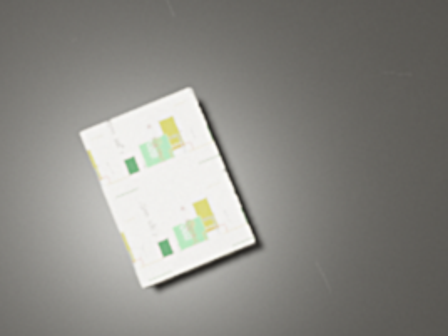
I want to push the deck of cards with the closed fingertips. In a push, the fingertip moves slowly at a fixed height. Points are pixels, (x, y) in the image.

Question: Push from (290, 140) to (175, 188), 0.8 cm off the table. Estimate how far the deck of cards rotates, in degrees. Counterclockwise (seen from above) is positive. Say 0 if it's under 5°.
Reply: 0
